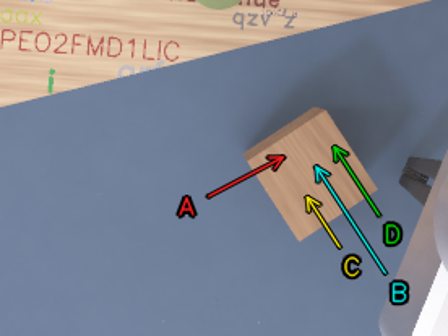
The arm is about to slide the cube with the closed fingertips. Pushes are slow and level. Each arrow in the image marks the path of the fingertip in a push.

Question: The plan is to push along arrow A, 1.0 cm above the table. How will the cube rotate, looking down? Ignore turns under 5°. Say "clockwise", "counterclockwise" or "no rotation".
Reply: clockwise
